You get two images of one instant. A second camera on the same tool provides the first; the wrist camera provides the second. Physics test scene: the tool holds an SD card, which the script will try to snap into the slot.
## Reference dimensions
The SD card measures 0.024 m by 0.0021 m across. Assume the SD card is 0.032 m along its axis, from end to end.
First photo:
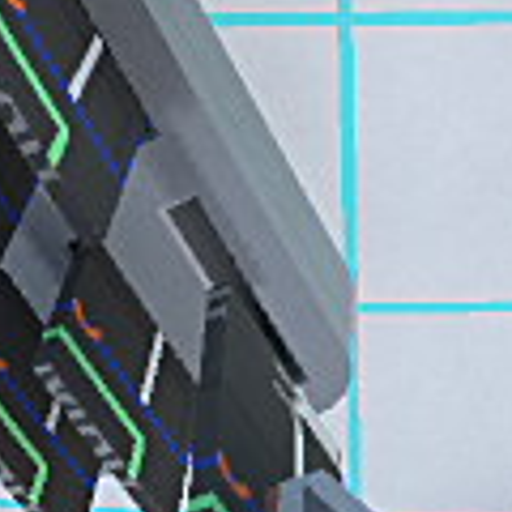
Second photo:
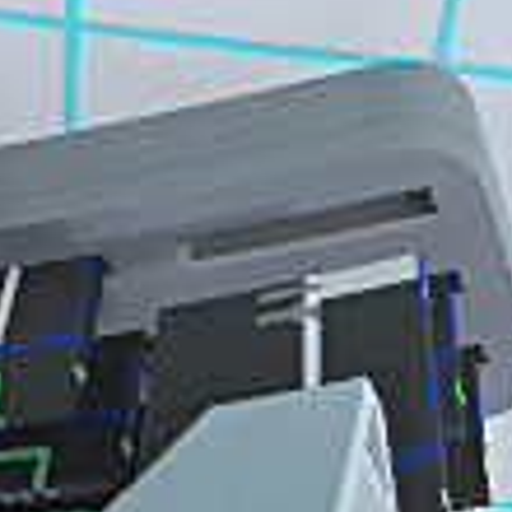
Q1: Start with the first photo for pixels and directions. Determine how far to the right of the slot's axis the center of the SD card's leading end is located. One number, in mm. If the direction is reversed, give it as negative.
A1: 5

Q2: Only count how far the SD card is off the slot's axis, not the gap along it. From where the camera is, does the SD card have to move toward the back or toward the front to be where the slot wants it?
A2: back

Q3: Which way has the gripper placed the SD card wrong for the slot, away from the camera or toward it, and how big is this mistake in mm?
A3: Toward the camera, 2 mm.

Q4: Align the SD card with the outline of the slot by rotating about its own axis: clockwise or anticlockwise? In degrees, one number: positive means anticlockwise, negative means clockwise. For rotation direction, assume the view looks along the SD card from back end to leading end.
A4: 0

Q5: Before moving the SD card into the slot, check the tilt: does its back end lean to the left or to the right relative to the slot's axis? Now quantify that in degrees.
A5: right, 4°

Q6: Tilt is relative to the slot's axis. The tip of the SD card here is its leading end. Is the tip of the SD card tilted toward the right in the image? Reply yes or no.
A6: no
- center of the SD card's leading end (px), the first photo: (278,373)
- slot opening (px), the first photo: (236,299)
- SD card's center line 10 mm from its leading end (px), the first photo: (276,446)
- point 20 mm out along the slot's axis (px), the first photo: (213,428)
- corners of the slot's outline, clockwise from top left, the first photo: (164,212), (193,201), (303,378), (275,387)
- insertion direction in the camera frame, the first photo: [0.07, -0.38, 0.92]
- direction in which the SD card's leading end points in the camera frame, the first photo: [0.00, -0.39, 0.92]
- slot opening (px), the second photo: (304,231)
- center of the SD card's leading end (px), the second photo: (290,289)
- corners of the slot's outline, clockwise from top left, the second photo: (178,242), (425,191), (433,216), (189,266)
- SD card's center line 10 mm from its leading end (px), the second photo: (288,369)
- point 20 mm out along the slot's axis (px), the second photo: (299,384)
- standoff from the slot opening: 14 mm
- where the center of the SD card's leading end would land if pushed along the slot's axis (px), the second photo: (295,188)
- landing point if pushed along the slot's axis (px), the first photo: (288,288)
